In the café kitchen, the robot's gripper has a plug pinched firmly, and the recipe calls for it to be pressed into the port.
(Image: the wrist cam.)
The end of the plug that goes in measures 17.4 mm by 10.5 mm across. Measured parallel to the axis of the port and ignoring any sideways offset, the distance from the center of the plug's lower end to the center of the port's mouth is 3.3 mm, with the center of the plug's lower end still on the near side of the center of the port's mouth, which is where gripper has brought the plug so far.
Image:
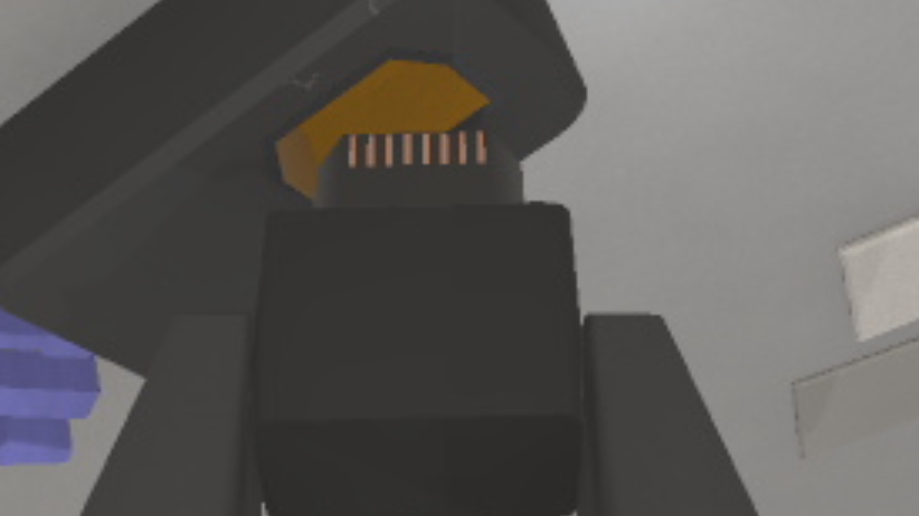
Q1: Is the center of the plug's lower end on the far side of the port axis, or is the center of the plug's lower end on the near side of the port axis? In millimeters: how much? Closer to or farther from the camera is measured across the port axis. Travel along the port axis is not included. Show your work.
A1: Tip at [419, 175], port at [371, 130]
Gap along the axis ≈ 3.3 mm
Pushed straight in, it lands at [409, 147]
Its miss has a component of 27.8 px to the far side
Scale that way ≈ 7.73 px/mm
Offset = 27.8 / 7.73 = 3.6 mm
So: Far side, 3.6 mm
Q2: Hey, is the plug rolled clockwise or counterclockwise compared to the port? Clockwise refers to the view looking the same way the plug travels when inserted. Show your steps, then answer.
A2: Across its tip, its midline runs from [316, 177] to [521, 172]
Matched to the port, that would run from [339, 217] to [503, 130]
So it's rolled about 35° clockwise
So: Clockwise
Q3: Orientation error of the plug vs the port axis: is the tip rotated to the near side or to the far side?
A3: Far side
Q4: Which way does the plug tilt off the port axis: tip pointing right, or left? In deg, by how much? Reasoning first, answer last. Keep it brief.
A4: Tip at [419, 175]
20 mm back along its center line: [419, 362]
If it were straight, that would be at [483, 365]
The difference has a component of 60.0 px left
At about 13.15 px/mm, that's 60.0 / 13.15 = 4.6 mm
Its tail end leans asin(4.6 / 20) = 13° that way, so its tip points right
So: Right, 13°
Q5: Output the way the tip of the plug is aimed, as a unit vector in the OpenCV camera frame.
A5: [0.00, -0.69, 0.73]
